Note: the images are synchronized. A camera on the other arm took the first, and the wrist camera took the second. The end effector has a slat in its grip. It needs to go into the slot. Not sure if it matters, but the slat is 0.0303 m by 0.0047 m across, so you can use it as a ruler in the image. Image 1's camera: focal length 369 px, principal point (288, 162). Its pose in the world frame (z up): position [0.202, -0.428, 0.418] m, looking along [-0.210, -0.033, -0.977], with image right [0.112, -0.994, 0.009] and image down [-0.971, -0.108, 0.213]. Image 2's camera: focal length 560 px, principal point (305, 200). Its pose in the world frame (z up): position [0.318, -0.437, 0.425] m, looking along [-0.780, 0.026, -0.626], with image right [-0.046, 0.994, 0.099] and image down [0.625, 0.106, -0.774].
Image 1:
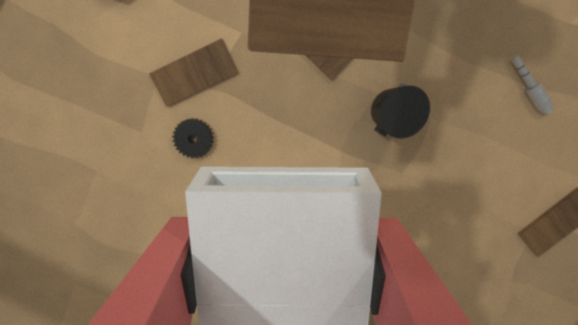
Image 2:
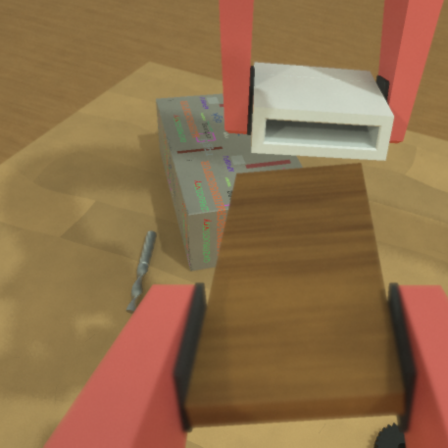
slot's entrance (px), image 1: (283, 178)
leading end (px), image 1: (326, 55)
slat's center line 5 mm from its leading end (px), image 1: (329, 28)
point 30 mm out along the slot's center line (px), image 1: (283, 34)
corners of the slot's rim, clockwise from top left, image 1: (213, 172), (355, 173), (360, 185), (206, 184)
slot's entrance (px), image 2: (322, 134)
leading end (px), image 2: (299, 176)
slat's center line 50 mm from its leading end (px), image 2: (296, 319)
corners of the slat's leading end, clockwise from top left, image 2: (236, 172), (361, 162), (362, 179), (239, 189)
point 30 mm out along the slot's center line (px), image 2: (334, 186)
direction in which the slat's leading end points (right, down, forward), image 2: [0.00, -0.52, 0.86]
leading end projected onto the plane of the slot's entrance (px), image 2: (293, 132)
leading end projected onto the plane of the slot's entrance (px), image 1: (321, 179)

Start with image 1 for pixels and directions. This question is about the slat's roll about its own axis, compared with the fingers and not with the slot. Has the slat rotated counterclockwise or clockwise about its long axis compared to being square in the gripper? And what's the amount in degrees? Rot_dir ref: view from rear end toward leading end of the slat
counterclockwise, 5.6 deg

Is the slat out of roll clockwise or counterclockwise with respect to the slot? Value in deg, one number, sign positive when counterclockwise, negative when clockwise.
11.3

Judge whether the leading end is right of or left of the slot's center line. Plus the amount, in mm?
right, 8.3 mm

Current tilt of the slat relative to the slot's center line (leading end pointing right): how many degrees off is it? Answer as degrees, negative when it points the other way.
-4.3

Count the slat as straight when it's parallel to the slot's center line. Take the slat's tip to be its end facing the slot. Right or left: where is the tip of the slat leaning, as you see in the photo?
left
